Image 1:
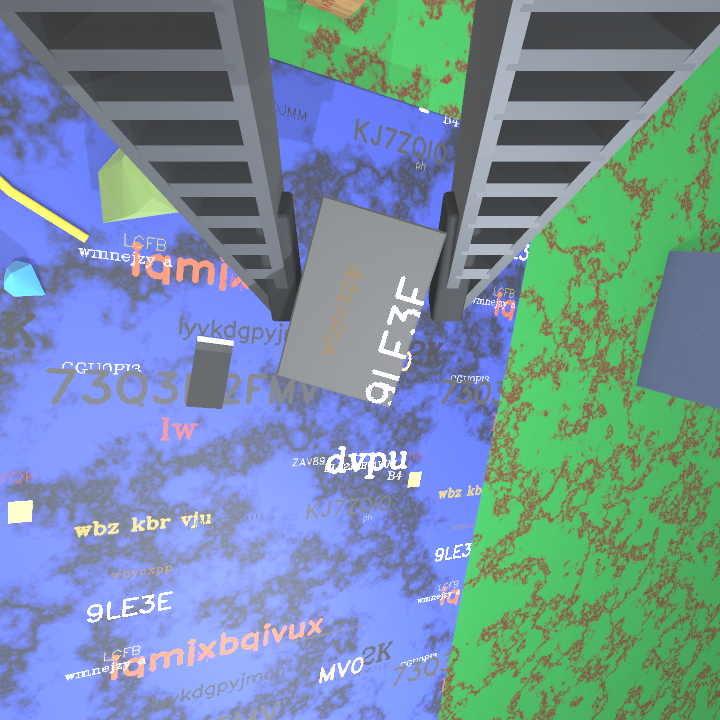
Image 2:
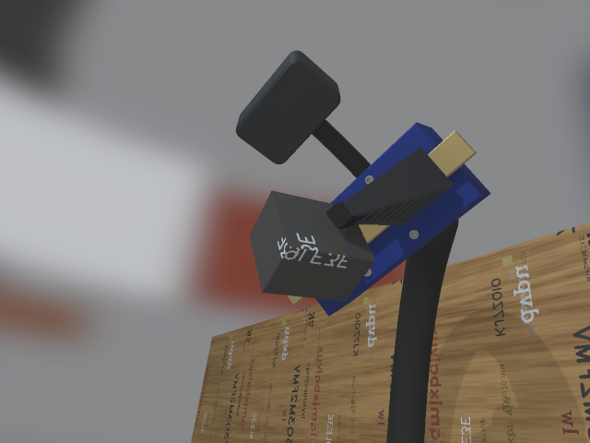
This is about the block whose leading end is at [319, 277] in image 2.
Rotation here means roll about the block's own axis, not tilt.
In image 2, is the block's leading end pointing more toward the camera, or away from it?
Toward
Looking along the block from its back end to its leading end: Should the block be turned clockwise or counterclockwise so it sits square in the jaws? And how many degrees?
16 deg counterclockwise
